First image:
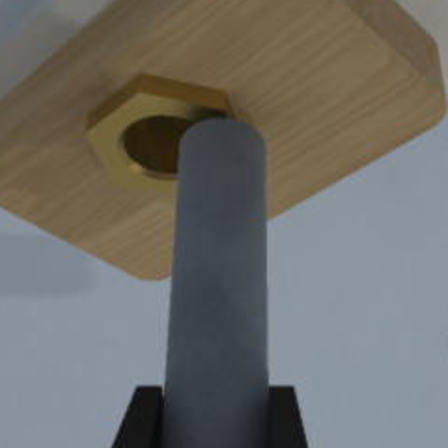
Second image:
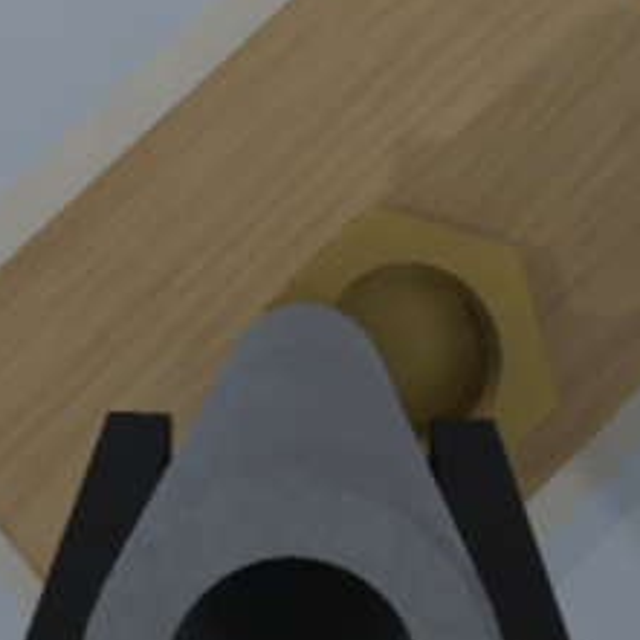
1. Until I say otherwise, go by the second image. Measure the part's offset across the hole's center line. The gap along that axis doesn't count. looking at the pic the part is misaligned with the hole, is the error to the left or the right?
to the left

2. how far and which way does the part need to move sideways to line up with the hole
14 mm right

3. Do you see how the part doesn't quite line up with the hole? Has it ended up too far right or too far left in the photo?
It's ended up too far left.

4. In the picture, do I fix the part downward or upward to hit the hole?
Fix it upward in the picture.

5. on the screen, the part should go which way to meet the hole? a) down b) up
b

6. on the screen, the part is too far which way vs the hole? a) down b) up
a
